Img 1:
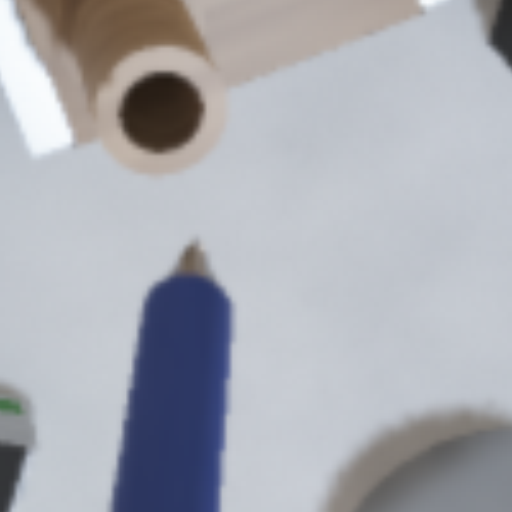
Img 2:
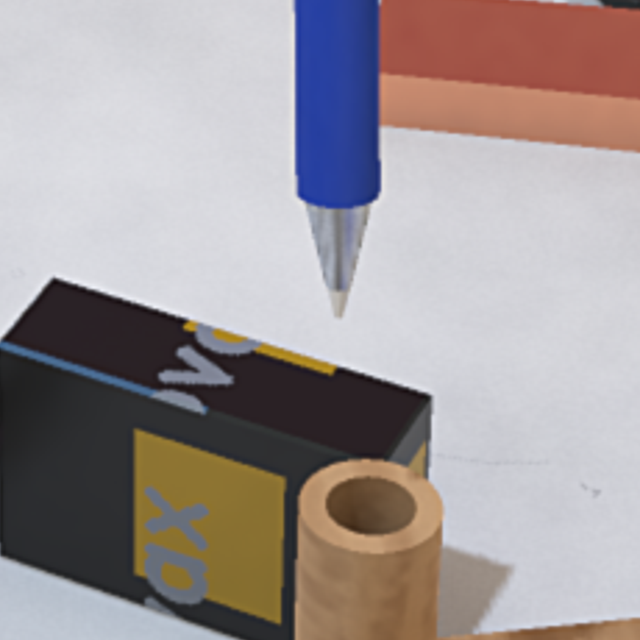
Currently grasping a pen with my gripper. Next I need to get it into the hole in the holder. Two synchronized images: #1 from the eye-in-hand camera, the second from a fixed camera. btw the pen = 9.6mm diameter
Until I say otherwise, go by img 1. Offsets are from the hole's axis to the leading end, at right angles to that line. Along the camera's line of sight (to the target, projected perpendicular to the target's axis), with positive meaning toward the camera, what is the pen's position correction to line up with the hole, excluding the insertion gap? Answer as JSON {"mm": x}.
{"mm": 4.4}
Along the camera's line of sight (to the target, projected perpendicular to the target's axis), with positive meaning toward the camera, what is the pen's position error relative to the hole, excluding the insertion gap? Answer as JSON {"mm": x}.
{"mm": -4.4}
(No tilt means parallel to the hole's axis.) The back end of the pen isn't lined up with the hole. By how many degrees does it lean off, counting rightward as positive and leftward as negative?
-12°
